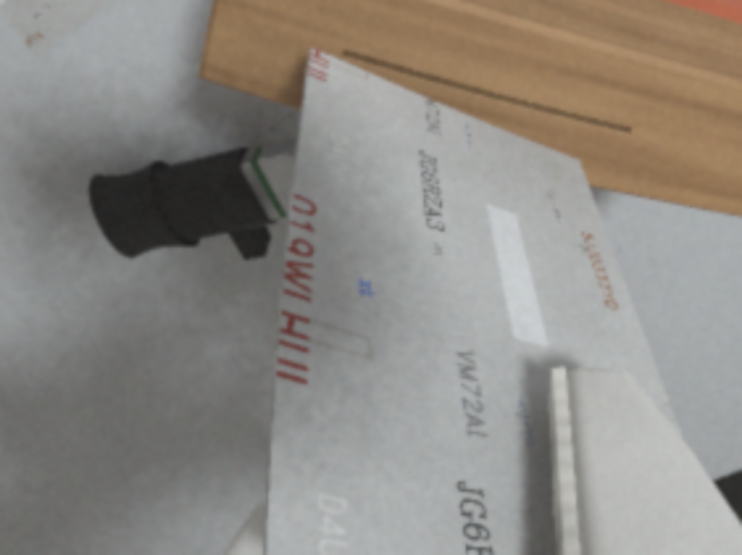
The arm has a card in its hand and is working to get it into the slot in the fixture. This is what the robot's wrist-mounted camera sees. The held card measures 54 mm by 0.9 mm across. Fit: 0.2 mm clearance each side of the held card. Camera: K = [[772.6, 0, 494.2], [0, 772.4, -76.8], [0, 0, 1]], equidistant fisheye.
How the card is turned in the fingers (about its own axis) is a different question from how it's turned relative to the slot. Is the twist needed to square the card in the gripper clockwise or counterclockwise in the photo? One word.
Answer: counterclockwise

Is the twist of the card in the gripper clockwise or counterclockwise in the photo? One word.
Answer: clockwise

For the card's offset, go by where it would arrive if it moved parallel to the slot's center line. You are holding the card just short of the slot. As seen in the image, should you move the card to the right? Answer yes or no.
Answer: Yes

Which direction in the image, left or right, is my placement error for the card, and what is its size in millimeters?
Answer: Left, 6.9 mm

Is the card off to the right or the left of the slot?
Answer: It's off to the left.

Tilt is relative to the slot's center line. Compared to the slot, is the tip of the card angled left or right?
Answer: Left.

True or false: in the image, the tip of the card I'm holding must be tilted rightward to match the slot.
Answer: True

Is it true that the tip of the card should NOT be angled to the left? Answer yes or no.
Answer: yes

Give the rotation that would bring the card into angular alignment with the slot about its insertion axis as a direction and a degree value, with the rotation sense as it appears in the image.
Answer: anticlockwise 12 deg

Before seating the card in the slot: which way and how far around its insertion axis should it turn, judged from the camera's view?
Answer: counterclockwise 12°

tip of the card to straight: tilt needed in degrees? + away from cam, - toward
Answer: +4°
